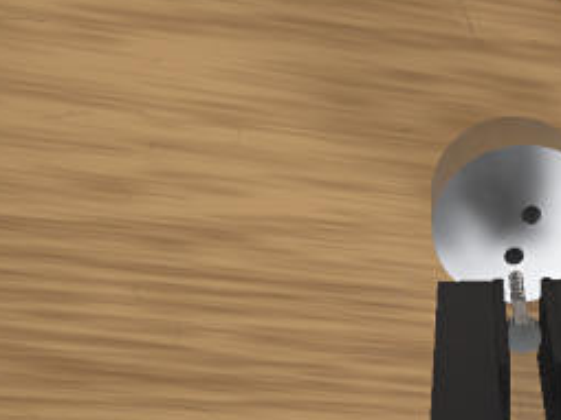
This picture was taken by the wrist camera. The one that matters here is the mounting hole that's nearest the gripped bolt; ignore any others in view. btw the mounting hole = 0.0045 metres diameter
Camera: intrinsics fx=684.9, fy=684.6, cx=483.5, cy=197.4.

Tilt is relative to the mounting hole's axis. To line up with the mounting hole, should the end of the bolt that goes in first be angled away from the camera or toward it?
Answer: away
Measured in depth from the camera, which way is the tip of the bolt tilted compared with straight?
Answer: Toward the camera
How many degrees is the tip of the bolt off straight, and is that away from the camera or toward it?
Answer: 3°, toward the camera
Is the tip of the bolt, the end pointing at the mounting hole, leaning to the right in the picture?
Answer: Yes
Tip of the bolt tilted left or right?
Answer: Right
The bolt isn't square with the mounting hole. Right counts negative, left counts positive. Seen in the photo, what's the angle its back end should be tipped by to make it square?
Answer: -4°
